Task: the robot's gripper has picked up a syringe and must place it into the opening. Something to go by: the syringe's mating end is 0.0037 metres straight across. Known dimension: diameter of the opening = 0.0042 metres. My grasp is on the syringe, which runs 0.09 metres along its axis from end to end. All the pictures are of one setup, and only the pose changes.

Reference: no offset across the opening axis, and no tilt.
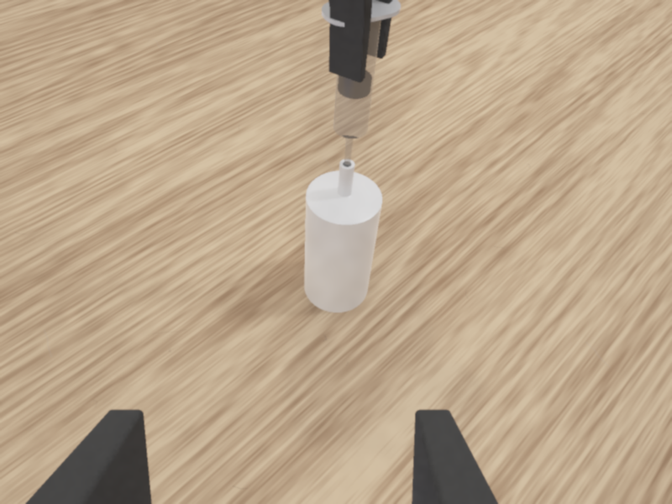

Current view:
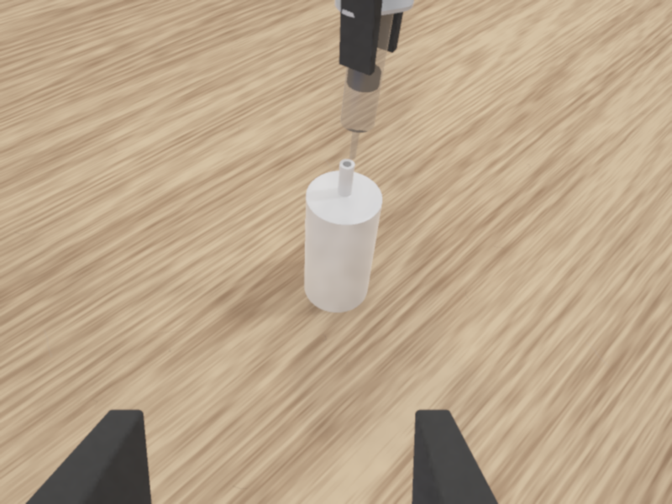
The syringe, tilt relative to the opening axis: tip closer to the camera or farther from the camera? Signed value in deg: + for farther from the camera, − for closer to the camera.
-0.9

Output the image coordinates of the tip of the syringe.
(352, 157)

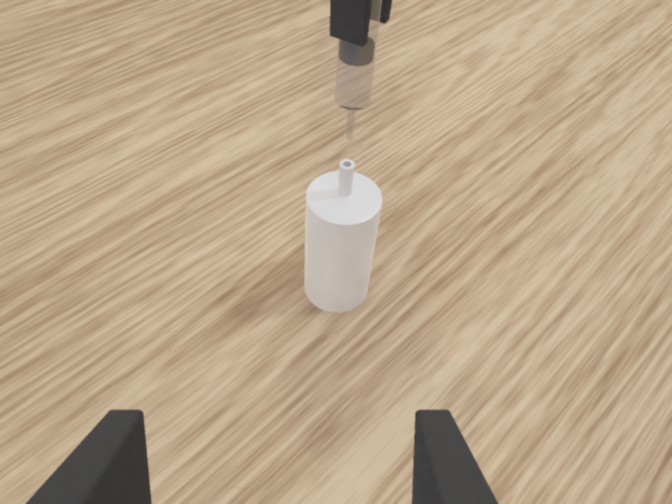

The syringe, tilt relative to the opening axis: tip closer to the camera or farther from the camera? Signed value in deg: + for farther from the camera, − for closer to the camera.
-0.5

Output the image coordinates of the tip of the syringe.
(349, 137)
